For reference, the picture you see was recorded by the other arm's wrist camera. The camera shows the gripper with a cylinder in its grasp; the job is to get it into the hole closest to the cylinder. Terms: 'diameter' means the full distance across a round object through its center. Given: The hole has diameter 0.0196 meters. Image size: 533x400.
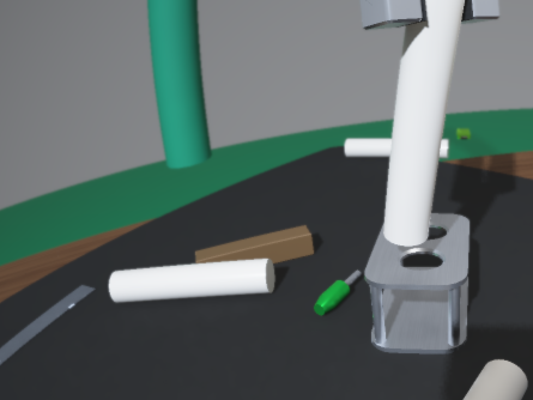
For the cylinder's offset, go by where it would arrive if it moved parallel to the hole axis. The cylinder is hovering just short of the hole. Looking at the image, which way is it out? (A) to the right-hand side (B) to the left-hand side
B

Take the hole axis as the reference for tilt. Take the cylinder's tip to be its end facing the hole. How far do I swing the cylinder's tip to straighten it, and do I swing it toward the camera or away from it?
7°, toward the camera

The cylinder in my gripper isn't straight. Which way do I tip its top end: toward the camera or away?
Away from the camera.

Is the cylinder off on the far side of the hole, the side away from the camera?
No

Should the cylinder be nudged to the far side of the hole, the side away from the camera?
Yes

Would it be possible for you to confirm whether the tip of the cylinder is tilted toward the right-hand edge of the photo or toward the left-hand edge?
It is tilted toward the left-hand edge.

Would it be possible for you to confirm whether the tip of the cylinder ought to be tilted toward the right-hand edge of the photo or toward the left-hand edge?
It ought to be tilted toward the right-hand edge.

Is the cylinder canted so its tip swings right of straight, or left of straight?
Left
